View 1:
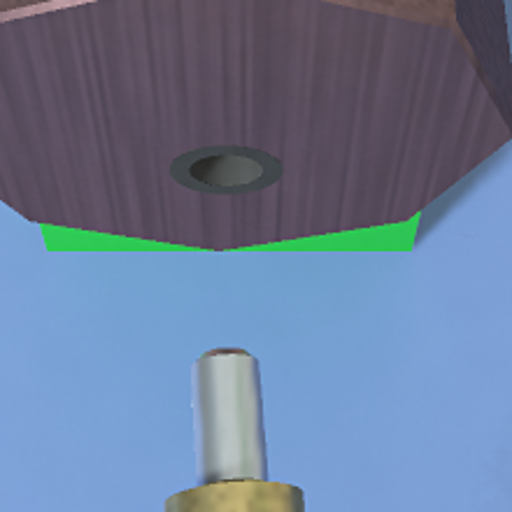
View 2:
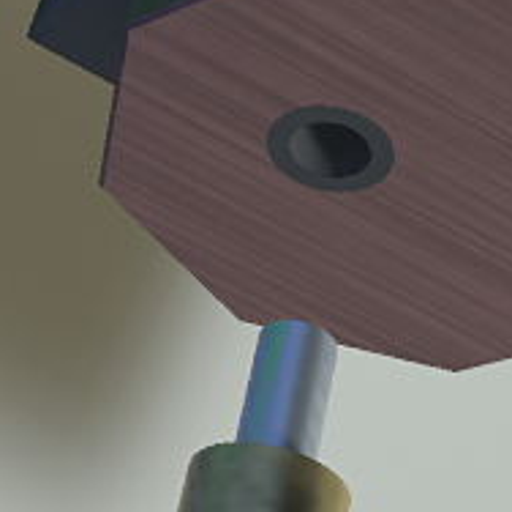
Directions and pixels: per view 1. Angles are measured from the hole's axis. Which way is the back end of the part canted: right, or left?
It's canted right.
